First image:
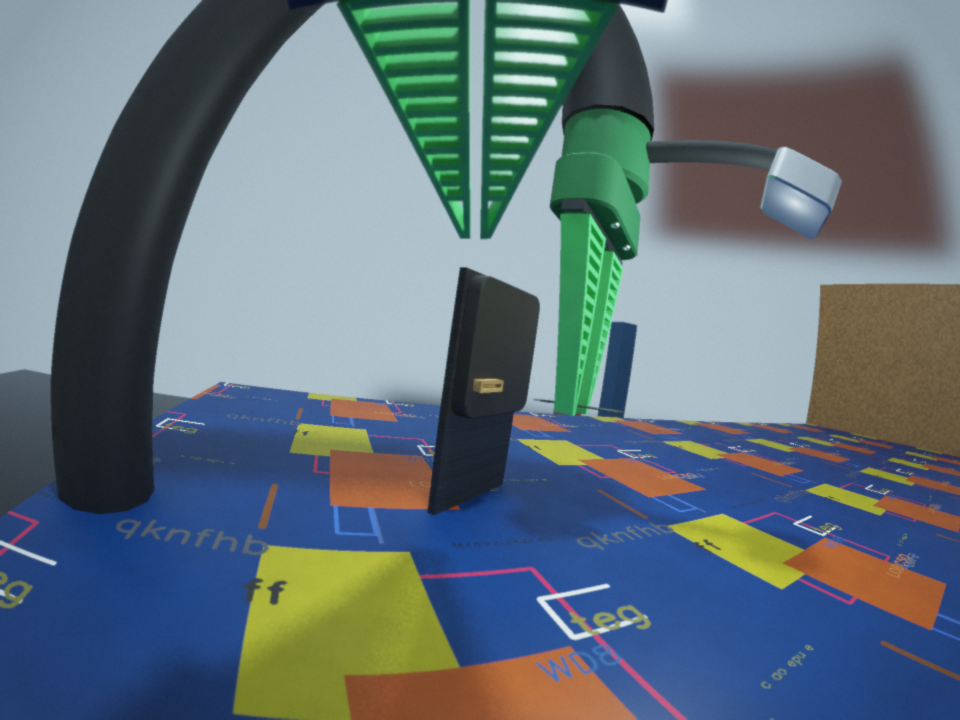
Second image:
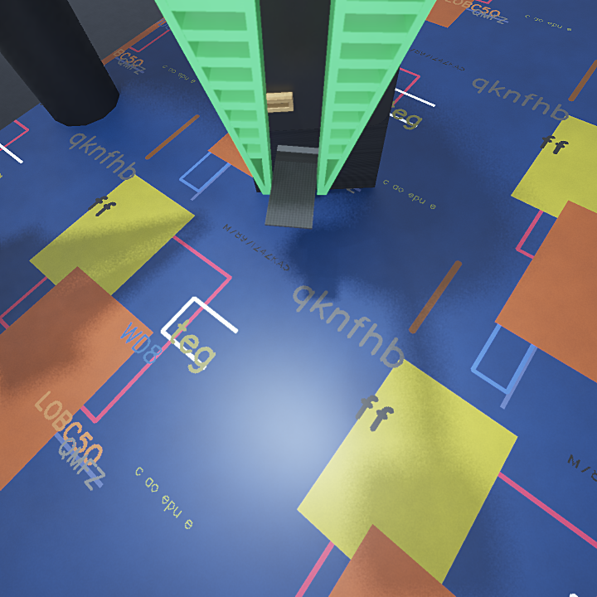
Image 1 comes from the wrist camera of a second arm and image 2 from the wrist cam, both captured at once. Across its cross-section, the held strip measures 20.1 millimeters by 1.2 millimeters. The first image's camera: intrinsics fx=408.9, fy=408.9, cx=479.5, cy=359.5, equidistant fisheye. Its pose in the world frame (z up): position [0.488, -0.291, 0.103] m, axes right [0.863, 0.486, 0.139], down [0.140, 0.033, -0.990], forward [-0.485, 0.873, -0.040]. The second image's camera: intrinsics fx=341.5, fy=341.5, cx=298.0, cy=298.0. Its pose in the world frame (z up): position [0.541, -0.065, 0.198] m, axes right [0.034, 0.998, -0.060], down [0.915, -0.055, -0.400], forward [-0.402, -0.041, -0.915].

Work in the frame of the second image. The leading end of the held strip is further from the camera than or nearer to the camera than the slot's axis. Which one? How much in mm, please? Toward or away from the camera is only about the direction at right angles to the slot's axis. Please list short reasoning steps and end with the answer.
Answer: The second image: leading end at [298, 147], slot at [267, 106]
The first image: leading end at [541, 399], slot at [492, 386]
Let g be the gap along the axis, d the offset away from the second image's camera, and s the offset to the right in the second image
s ≈ 15.7 mm
In the second image it looks 15.9 mm out along the axis: 0.61 g + 0.79 d - 0.05 s = 15.9
In the first image it looks 29.3 mm out along the axis: 0.88 g + 0.48 s = 29.3
Solving: g = 24.7 mm, d = 2.0 mm
Final answer: Further, 2.0 mm
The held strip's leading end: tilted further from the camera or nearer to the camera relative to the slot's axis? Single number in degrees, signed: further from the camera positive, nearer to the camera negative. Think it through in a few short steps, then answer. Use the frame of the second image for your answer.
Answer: Leading end at [298, 147]
30 mm back along its center line: [292, 194]
If it were straight, that would be at [298, 196]
The difference has a component of 1.5 px nearer to the camera
At about 1.51 px/mm, that's 1.5 / 1.51 = 1.0 mm
Its tail end leans asin(1.0 / 30) = 2° that way, so its leading end points further from the camera
Final answer: 2
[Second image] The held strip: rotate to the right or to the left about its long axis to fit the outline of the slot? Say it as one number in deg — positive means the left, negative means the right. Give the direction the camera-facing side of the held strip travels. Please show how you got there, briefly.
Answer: Across its leading end, its midline runs from [277, 146] to [319, 149]
Matched to the slot, that would run from [278, 147] to [319, 147]
So it's rolled about 4° to the right
Final answer: 4
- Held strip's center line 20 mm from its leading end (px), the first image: [572, 404]
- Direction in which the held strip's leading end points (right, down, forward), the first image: [-0.80, -0.09, 0.59]
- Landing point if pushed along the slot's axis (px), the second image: [298, 111]
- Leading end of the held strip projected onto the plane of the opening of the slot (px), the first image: [503, 392]
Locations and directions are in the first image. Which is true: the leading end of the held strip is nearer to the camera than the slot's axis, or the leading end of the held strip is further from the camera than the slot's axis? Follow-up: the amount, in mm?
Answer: Further, 15.7 mm
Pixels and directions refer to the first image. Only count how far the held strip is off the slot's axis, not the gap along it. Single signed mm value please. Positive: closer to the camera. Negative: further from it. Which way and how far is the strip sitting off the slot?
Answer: -15.7
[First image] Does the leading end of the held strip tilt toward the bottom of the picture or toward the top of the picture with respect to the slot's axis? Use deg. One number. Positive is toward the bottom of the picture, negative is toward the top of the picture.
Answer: 2
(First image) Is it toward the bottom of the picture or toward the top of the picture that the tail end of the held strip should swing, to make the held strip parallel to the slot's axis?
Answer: Down
